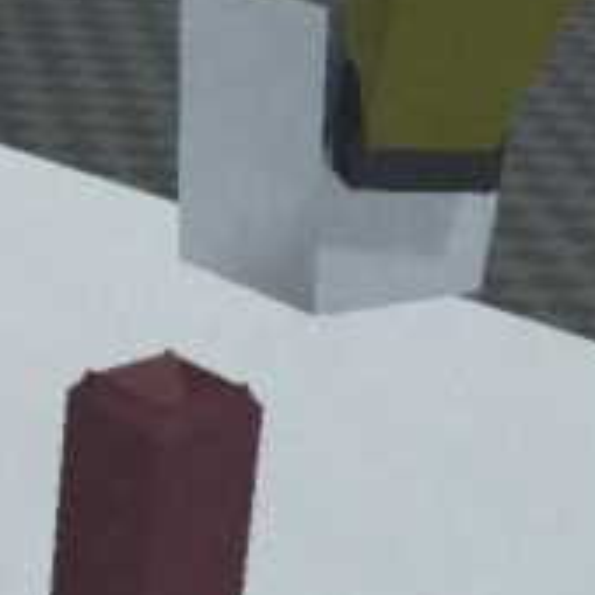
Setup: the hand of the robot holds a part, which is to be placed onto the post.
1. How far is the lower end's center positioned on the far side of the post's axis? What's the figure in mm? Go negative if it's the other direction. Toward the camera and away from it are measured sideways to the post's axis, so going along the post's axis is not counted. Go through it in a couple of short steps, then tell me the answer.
Lower end at [340, 237], post at [167, 377]
Gap along the axis ≈ 8.4 mm
Pushed straight on, it lands at [330, 320]
Its miss has a component of 73.4 px away from the camera
Scale that way ≈ 4.11 px/mm
Offset = 73.4 / 4.11 = 17.9 mm
So: 17.9
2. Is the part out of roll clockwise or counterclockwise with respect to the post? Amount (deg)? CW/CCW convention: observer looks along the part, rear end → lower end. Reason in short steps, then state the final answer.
Across its lower end, its midline runs from [188, 259] to [486, 215]
Matched to the post, that would run from [225, 289] to [446, 189]
So it's rolled about 25° clockwise
So: clockwise, 25°
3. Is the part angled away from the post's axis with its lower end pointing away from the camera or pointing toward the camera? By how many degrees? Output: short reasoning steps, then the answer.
If it were straight, the part would be seen about 71° from end-on
It's seen about 62° from end-on
Its rear end leans 71 - 62 = 9° toward the camera, so its lower end points away from the camera
So: away, 9°
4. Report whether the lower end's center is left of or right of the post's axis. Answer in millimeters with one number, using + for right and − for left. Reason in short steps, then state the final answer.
Lower end at [340, 237], post at [167, 377]
Gap along the axis ≈ 8.4 mm
Pushed straight on, it lands at [330, 320]
Its miss has a component of 155.8 px right
Scale that way ≈ 11.11 px/mm
Offset = 155.8 / 11.11 = 14.0 mm
So: 14.0
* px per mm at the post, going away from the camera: 4.4
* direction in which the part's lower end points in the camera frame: [-0.06, 0.88, 0.47]
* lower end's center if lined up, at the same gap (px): [176, 288]
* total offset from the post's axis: 22.7 mm
